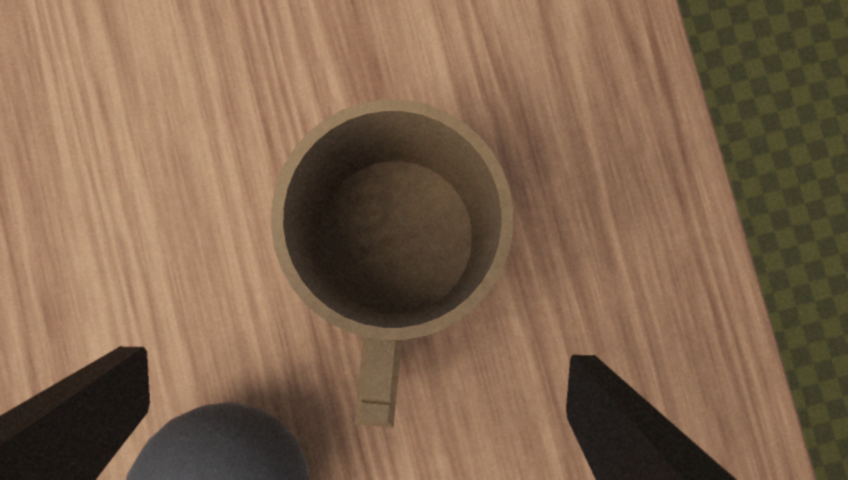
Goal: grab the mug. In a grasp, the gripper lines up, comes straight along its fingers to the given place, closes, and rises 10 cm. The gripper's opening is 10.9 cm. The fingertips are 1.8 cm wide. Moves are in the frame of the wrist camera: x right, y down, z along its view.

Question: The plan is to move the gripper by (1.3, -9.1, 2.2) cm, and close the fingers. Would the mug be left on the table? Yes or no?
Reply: Yes
